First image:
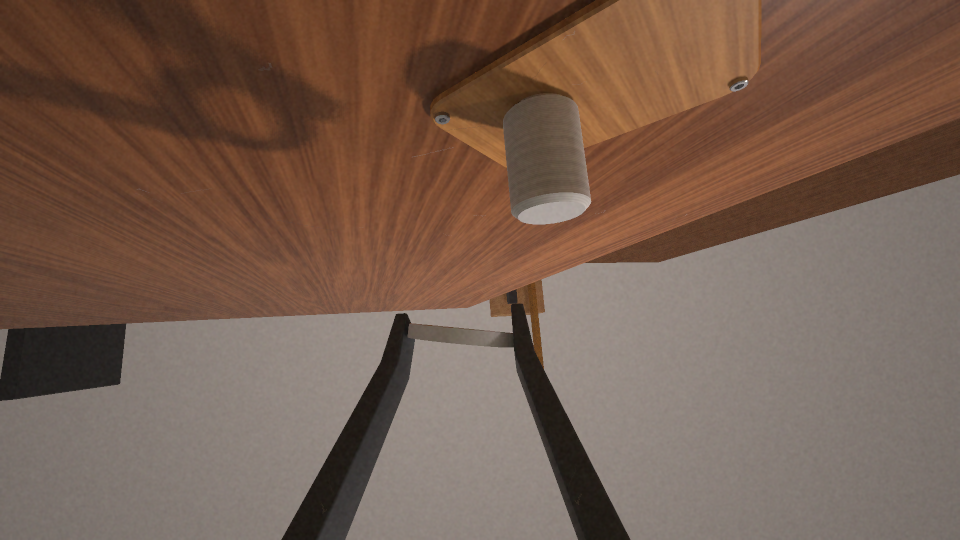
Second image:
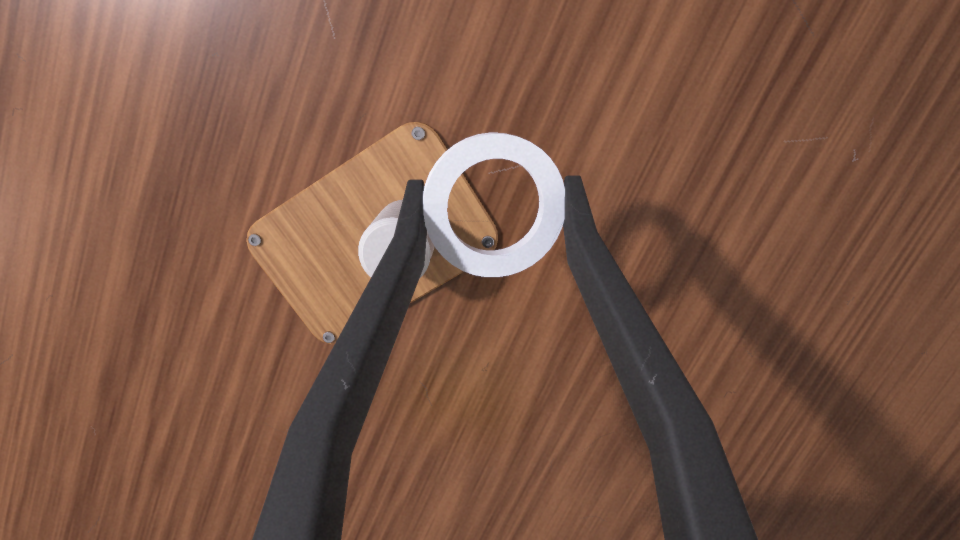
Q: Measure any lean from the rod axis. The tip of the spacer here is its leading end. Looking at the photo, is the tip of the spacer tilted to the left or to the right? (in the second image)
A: To the left.
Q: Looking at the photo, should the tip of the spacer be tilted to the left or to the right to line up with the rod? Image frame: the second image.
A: To the right.
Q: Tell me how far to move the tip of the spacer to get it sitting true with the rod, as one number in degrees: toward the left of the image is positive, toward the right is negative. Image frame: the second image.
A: -10°
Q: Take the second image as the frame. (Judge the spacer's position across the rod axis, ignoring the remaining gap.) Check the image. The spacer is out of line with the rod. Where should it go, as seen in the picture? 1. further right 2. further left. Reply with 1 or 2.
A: 2
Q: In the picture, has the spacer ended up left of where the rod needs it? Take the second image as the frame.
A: No
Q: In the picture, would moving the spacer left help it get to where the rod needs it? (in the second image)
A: Yes
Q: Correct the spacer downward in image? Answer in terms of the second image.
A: Yes
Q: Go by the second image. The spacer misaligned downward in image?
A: No
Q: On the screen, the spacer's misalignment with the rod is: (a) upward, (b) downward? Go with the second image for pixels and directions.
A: (a) upward
